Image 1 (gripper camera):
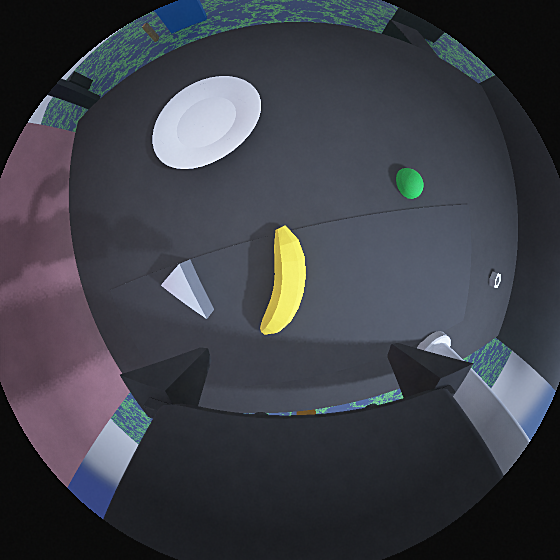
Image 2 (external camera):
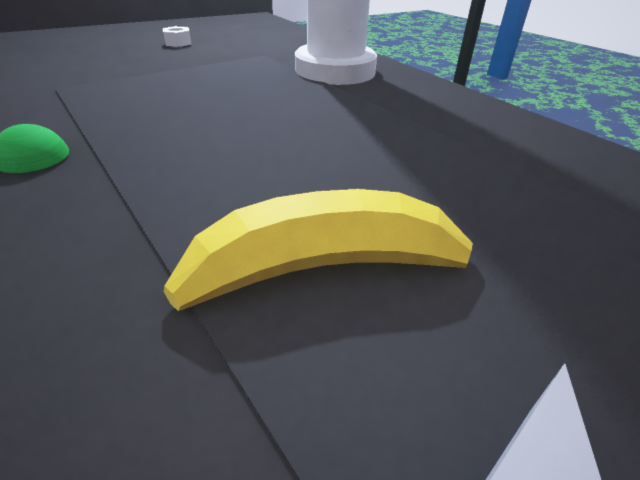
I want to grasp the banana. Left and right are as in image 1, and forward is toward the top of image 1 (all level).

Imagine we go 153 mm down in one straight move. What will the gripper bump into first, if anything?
The table
